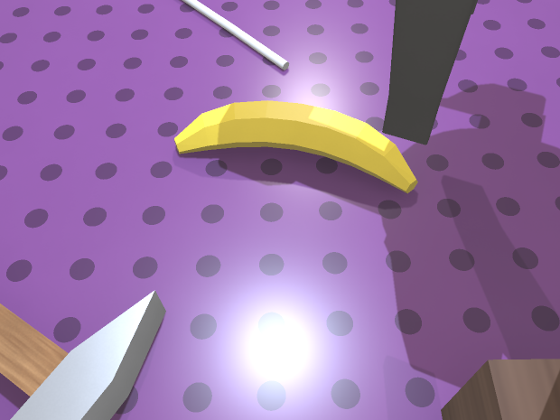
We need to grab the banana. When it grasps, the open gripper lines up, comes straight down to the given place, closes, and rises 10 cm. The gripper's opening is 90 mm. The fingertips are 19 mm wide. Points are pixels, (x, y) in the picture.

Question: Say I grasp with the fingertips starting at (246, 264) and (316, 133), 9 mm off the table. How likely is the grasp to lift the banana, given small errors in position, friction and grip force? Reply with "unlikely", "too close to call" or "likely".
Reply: unlikely
